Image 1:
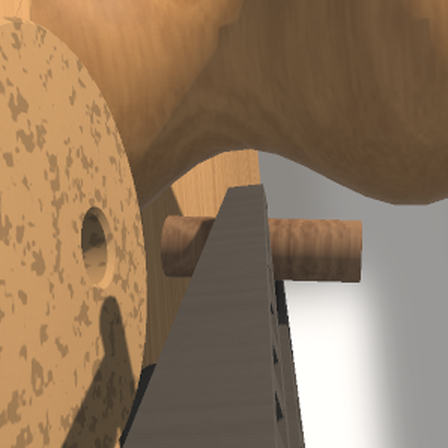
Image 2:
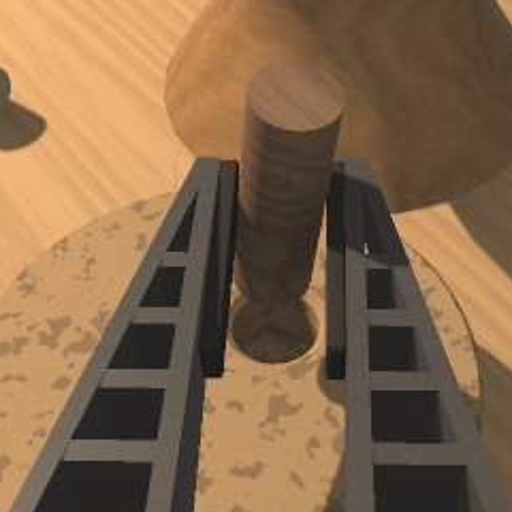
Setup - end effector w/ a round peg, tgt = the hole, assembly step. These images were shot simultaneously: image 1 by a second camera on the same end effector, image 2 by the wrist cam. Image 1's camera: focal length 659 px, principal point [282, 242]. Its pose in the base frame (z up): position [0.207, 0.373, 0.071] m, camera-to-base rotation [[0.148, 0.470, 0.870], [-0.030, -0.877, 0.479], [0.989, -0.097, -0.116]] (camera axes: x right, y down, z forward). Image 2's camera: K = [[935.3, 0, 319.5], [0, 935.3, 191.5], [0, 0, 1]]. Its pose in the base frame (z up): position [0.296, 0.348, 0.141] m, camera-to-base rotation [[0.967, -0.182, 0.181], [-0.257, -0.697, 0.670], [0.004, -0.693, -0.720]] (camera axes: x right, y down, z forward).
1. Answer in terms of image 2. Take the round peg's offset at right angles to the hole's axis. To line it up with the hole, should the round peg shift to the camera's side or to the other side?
the other side
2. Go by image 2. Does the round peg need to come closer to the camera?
No.
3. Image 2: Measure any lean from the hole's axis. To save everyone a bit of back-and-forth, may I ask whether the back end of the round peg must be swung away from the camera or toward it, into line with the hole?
Away
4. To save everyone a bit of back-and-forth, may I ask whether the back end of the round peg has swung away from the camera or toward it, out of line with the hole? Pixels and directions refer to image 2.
Toward
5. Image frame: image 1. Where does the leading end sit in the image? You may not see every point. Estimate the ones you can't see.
[168, 246]
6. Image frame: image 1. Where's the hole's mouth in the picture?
[98, 247]
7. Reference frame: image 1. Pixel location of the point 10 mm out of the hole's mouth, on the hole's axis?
[149, 242]
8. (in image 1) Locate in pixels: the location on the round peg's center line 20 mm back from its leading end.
[275, 249]
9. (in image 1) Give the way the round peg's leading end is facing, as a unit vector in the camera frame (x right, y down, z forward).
[-1.00, -0.03, 0.08]
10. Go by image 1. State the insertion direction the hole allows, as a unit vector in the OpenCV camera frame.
[-0.99, 0.10, 0.12]
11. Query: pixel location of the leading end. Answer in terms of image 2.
[272, 273]
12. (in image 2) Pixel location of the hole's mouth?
[275, 323]
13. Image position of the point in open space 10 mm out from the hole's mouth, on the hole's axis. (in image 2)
[273, 282]
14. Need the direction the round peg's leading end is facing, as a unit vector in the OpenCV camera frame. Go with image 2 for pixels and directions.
[-0.12, 0.64, 0.76]
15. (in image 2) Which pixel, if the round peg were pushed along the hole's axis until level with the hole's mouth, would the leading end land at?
[275, 330]
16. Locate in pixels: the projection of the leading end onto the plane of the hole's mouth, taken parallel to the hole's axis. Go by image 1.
[97, 253]
